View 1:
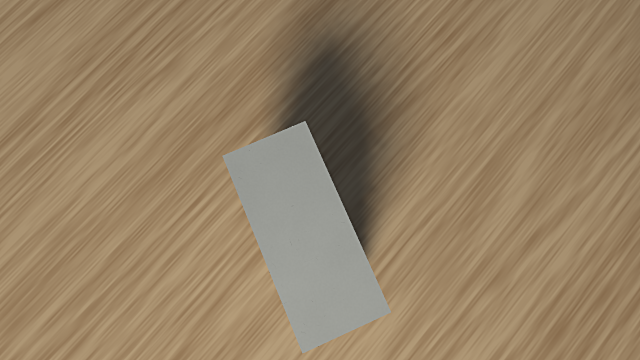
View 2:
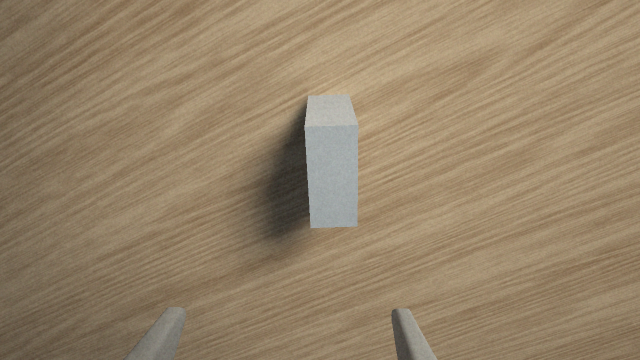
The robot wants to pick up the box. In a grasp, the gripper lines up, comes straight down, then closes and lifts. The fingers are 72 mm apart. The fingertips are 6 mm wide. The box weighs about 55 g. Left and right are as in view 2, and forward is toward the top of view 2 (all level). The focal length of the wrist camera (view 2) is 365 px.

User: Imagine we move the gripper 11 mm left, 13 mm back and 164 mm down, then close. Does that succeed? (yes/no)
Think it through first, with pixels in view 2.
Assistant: Open fingertips: (244, 161) and (337, 162)
Their height above the table: 50 mm
Way in: a finger hits the box at (341, 184).
Answer: no

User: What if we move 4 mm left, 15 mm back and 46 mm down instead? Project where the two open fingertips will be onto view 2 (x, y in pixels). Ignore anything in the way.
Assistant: (214, 261) and (364, 262)

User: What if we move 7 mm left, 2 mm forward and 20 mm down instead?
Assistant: (184, 269) and (365, 270)
